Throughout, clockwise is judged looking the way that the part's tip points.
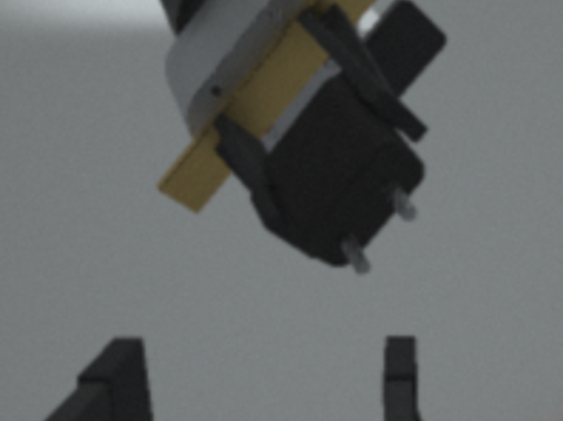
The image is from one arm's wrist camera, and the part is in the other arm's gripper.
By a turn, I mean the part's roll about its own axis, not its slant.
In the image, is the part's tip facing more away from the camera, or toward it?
toward

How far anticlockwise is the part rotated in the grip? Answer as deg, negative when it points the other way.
-4
